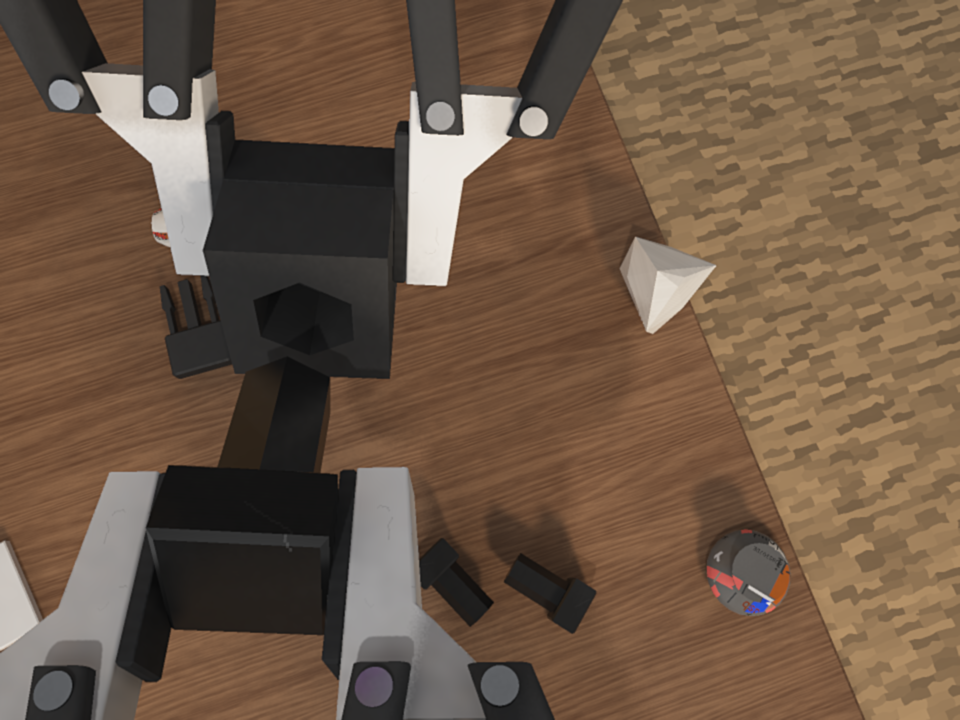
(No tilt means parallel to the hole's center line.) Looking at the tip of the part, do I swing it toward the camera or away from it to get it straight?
Toward
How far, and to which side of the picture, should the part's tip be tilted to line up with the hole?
2° to the left
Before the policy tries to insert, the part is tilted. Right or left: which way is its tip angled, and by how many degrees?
Right, 2 degrees
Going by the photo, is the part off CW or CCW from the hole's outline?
It's off 2° CW.
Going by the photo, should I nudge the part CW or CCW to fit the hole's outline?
Nudge it 2° CCW.
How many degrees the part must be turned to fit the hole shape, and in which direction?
2° counterclockwise
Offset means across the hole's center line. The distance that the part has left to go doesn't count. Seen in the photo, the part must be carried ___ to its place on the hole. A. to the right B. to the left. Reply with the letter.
A
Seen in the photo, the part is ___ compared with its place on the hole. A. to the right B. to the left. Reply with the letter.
B
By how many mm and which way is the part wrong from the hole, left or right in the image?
1 mm left
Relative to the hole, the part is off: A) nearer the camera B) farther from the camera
B
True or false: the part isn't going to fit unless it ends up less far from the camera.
True
